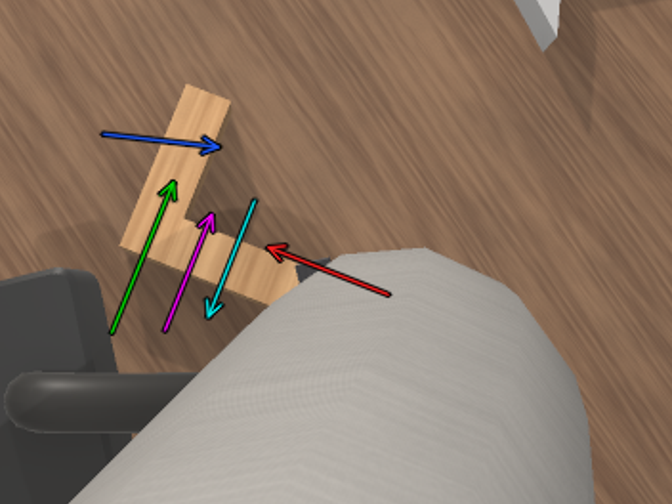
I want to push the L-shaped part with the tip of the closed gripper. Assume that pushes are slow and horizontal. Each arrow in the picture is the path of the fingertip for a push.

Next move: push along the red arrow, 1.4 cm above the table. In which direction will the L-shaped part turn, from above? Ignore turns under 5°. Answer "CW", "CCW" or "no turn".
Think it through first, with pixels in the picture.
The push goes from (388, 294) to (268, 247).
In the picture, it goes mostly left.
The center of mass is at (210, 221).
The push's line passes through the center of mass.
Pushing left, through the center of mass, slides it with almost no turn.
Answer: no turn
